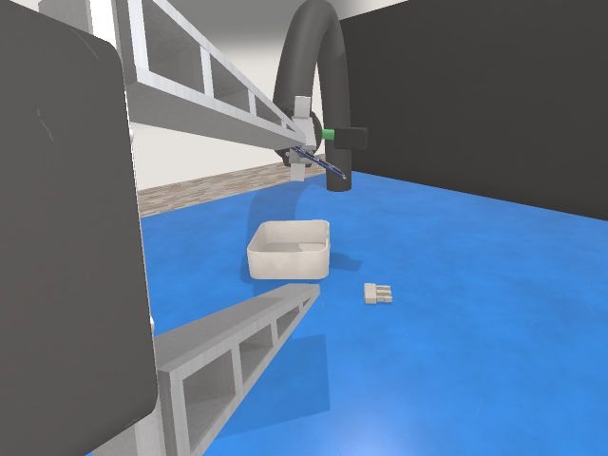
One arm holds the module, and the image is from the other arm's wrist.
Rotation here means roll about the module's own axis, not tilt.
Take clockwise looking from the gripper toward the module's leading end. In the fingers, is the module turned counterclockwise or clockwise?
Counterclockwise
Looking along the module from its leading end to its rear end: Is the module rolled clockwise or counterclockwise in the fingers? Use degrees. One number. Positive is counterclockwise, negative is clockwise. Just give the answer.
-25
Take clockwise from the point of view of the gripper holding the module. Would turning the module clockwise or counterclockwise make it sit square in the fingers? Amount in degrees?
Clockwise, 25 degrees
